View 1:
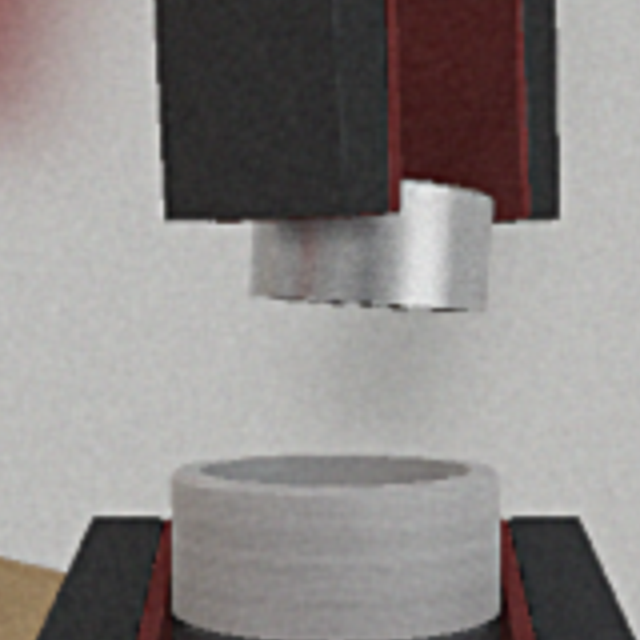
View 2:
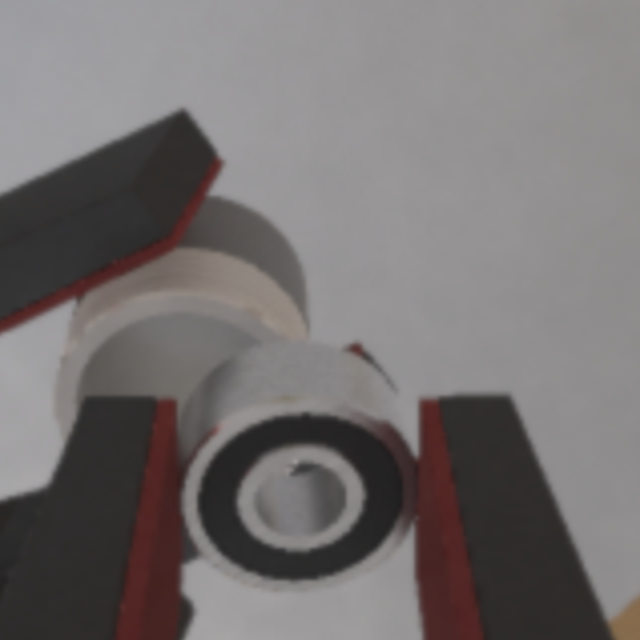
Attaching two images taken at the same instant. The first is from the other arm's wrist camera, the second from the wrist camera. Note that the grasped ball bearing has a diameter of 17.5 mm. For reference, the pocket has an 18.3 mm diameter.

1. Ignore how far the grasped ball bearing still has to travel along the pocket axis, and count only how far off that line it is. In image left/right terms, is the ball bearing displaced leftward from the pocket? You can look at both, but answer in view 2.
No
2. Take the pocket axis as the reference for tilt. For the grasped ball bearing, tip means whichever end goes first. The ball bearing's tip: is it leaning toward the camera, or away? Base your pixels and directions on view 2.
toward
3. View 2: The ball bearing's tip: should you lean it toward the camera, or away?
away
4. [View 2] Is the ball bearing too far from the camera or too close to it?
Too close to the camera, by 3.6 mm.
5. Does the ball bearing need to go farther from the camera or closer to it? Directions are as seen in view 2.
Farther from the camera, by 3.6 mm.
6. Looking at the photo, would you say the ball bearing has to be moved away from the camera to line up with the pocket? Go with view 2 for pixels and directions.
Yes
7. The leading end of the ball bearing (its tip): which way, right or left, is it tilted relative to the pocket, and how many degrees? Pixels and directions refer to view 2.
Left, 3°
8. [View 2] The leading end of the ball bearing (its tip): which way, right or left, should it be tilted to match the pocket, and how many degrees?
Right, 3°
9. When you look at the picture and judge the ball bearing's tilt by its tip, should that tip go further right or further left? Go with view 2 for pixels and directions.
The tip should go further right.
